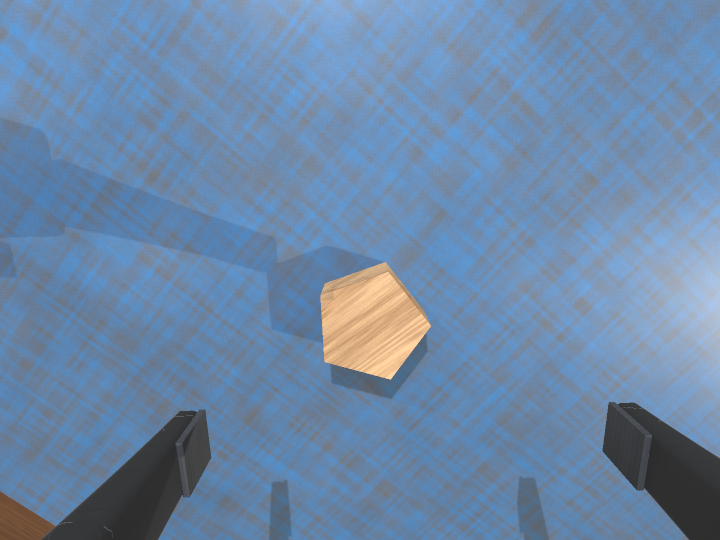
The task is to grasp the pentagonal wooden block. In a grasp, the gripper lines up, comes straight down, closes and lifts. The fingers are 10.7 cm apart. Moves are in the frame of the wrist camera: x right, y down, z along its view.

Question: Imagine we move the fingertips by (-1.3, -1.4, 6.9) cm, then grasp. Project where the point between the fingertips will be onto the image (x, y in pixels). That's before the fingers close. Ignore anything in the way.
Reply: (357, 335)

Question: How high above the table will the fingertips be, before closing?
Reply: 1.0 cm

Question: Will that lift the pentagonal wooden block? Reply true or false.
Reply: true
